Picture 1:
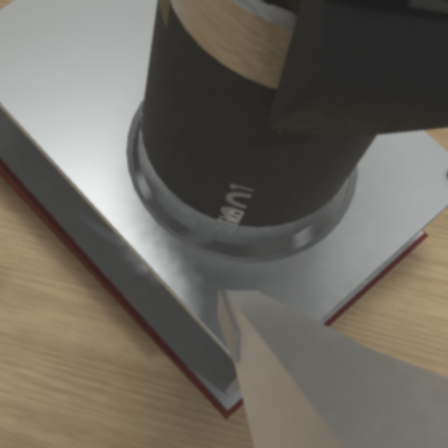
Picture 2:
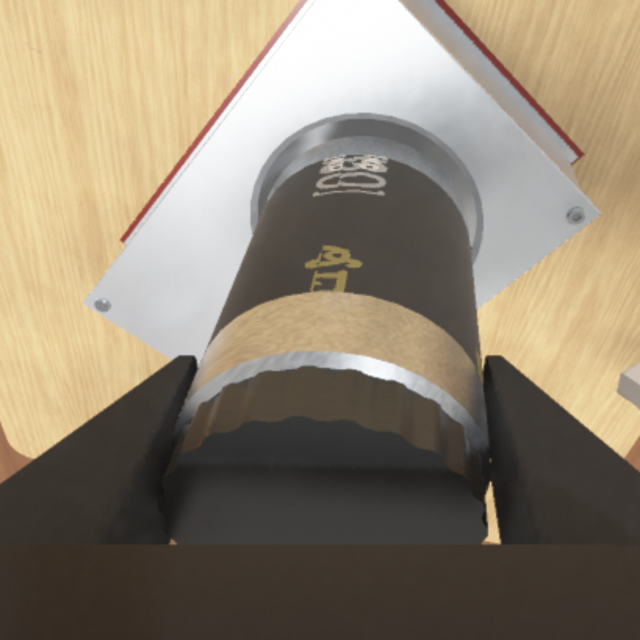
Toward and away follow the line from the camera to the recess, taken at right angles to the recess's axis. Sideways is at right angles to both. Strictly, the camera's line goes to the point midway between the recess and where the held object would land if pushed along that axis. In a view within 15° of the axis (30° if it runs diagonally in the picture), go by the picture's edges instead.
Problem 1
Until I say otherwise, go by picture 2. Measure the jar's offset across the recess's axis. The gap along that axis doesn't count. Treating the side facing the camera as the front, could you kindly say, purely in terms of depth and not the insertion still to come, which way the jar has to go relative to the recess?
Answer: Toward the front
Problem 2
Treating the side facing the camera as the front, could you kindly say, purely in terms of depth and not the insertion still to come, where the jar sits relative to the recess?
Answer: Behind it
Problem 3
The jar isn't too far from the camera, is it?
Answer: Yes, it is.
